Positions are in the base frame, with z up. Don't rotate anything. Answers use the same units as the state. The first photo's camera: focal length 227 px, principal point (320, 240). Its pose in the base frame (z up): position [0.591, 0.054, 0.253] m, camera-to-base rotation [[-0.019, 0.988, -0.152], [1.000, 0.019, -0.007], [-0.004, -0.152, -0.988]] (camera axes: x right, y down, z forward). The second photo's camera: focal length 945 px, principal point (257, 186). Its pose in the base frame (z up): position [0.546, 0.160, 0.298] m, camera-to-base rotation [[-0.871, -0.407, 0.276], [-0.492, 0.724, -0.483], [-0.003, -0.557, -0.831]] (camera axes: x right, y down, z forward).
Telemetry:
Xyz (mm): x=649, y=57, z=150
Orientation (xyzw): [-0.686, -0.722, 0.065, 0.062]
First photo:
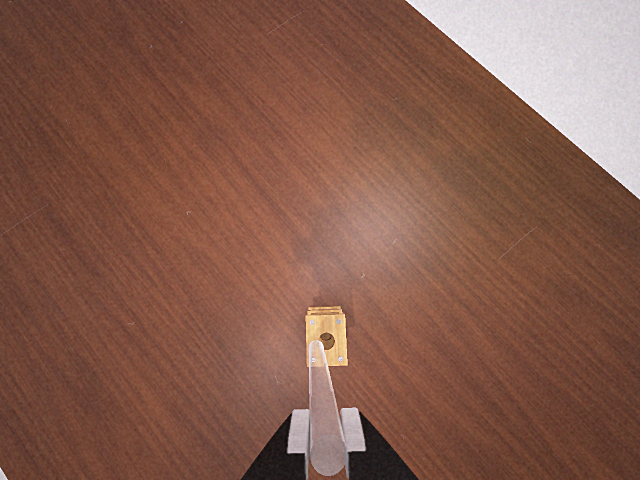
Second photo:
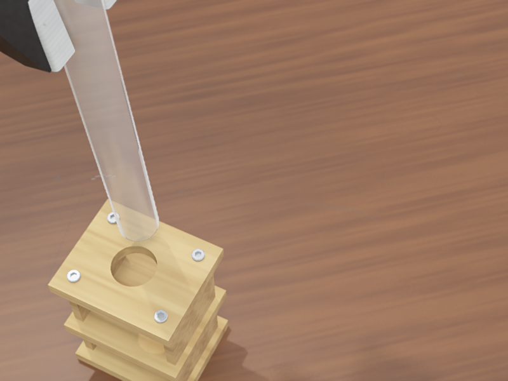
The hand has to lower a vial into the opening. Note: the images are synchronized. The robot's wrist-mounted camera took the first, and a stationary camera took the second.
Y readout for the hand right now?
57 mm
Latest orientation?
[-0.686, -0.722, 0.065, 0.062]
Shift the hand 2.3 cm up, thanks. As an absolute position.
x=649, y=57, z=173
